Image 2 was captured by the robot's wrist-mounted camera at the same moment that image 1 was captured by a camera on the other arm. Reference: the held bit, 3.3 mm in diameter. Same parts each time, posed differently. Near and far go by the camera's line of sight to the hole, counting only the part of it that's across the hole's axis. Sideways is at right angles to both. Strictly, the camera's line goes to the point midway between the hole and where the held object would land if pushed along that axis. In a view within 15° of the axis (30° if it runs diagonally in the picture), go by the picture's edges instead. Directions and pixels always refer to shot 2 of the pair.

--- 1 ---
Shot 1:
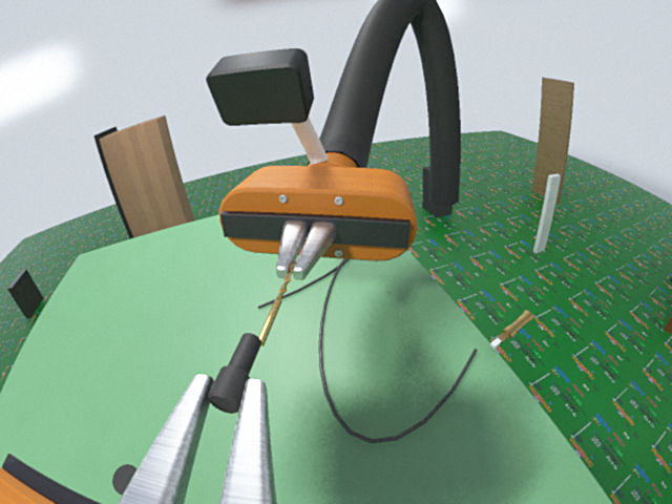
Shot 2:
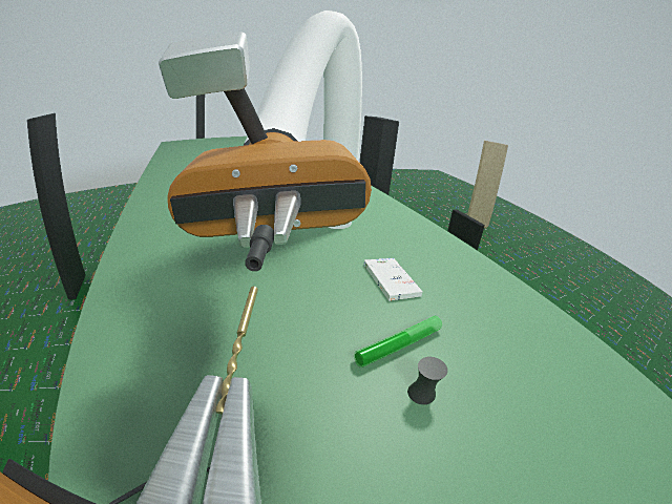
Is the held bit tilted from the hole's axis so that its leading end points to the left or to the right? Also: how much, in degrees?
0.0°

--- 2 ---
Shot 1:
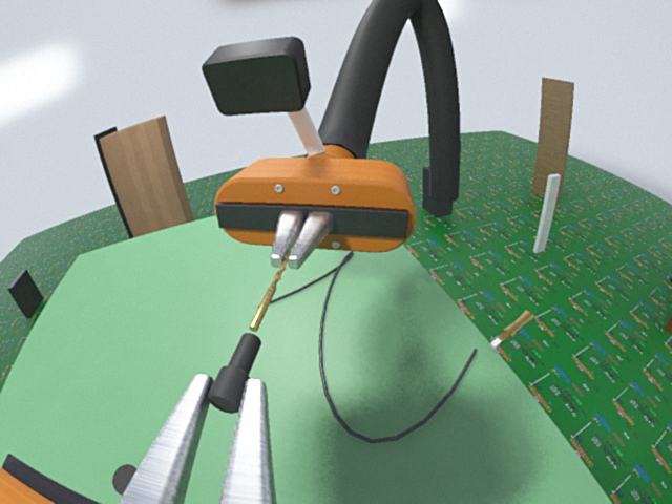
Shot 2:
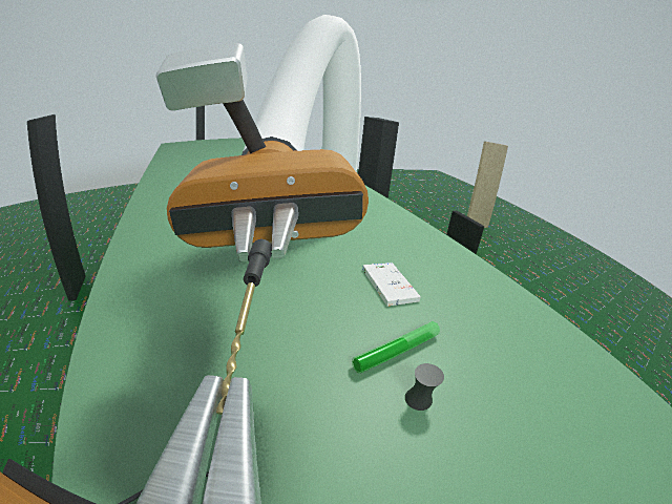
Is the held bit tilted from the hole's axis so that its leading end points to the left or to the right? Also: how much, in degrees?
Left, 1.8°

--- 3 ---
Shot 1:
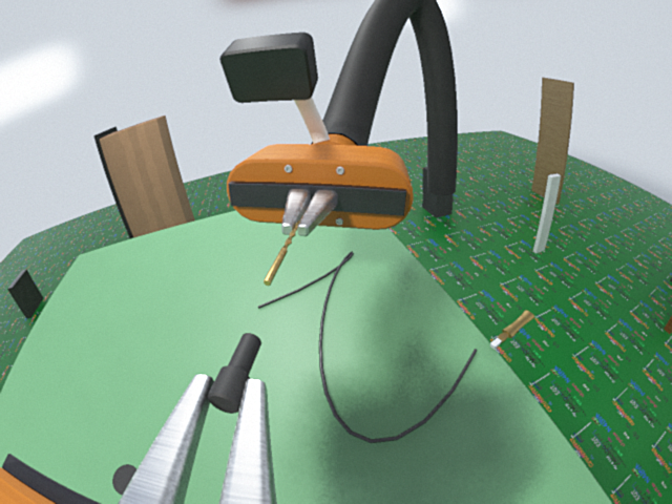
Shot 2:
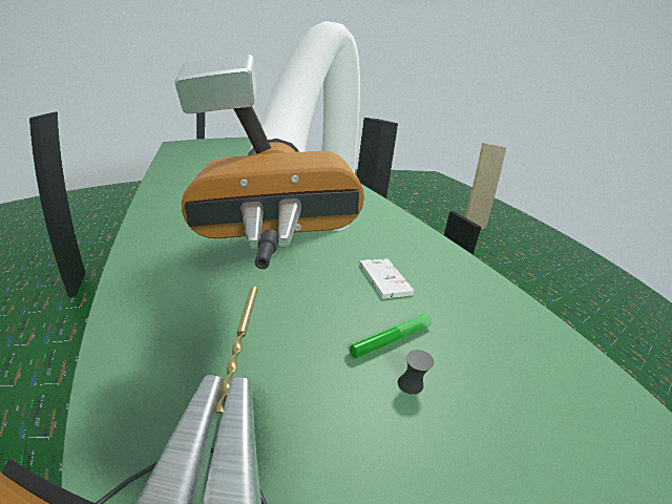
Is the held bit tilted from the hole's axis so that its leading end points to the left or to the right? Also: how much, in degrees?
0.0°

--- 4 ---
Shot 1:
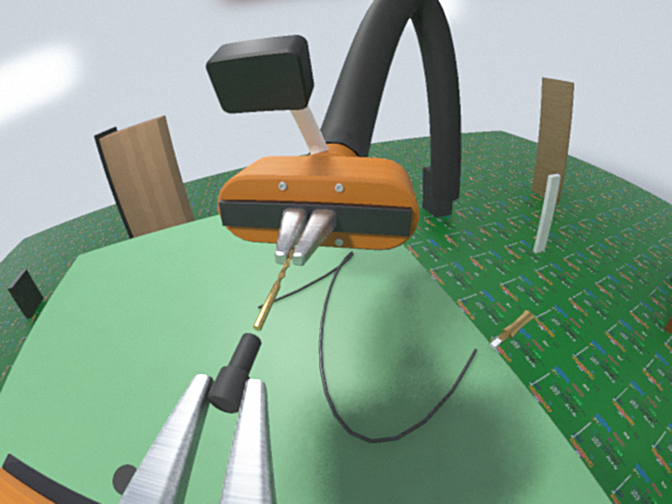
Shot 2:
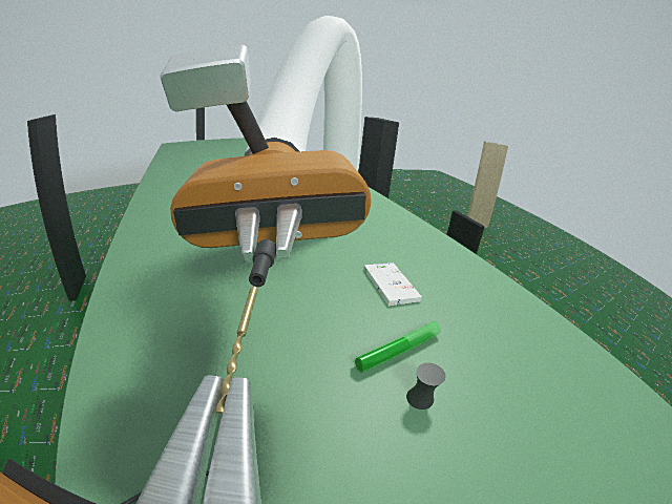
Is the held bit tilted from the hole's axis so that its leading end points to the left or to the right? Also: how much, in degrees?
0.0°
